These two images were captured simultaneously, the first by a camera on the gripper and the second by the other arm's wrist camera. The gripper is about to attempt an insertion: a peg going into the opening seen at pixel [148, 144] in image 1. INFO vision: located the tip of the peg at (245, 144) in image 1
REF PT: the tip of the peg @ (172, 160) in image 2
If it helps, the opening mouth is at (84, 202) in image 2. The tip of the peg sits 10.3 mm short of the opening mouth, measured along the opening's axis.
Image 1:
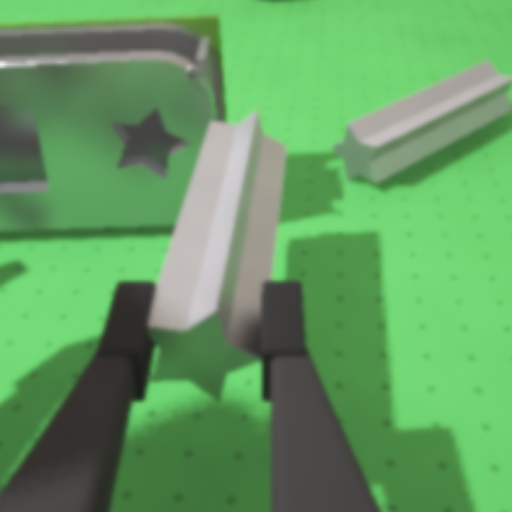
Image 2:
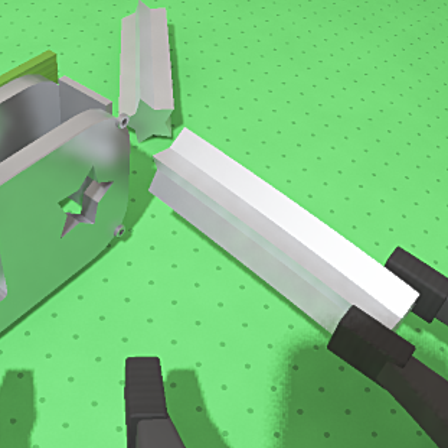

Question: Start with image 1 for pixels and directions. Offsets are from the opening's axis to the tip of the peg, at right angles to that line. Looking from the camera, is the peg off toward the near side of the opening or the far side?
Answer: Near side
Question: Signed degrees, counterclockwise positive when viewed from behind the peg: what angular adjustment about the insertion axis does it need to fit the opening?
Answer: +2.4
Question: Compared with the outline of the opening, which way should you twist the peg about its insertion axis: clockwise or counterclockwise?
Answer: Twist it counterclockwise.
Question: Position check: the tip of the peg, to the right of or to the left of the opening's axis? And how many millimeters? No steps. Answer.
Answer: Right, 31 mm
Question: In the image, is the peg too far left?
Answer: No
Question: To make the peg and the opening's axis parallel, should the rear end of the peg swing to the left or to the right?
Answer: Right
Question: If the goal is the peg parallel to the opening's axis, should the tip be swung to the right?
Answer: No
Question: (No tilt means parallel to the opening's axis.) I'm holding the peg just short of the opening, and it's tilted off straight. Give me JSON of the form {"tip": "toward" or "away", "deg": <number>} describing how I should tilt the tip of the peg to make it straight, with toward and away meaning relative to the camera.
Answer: {"tip": "away", "deg": 2.0}
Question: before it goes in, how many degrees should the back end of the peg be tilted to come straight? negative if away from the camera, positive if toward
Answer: +2.0°
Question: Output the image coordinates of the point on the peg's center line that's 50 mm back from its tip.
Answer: (225, 233)
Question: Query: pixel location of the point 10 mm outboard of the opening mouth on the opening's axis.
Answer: (143, 158)
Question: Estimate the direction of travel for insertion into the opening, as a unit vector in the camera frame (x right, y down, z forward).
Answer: [0.00, -0.45, 0.89]
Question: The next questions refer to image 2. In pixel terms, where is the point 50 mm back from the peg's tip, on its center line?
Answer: (284, 242)
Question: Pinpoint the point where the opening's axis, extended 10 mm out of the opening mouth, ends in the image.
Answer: (106, 217)
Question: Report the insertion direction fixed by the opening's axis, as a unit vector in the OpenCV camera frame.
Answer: [-0.71, -0.52, 0.47]
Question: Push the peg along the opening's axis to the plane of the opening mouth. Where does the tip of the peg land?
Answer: (149, 147)
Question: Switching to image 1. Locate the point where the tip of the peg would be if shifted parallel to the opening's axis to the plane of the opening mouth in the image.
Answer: (246, 130)
